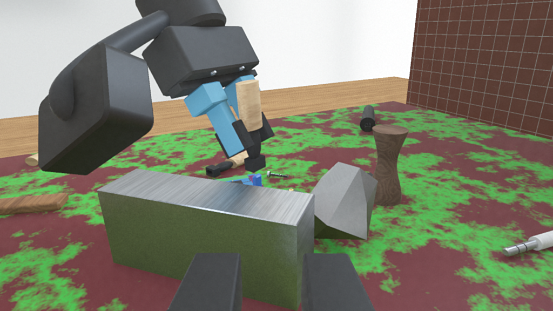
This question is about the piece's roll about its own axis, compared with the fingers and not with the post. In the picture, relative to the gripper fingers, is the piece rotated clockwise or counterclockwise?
It's rotated clockwise.
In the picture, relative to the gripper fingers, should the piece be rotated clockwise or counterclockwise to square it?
It should be rotated counterclockwise.
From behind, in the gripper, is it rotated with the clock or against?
with
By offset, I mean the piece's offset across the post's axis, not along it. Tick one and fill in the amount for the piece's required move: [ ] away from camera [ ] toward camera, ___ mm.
Away from camera, 4.3 mm
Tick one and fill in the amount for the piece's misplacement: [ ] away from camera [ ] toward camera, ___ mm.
Toward camera, 4.3 mm
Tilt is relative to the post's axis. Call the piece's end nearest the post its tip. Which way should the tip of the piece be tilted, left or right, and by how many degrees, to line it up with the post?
Left, 2 degrees
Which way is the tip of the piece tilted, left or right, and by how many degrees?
Right, 2 degrees
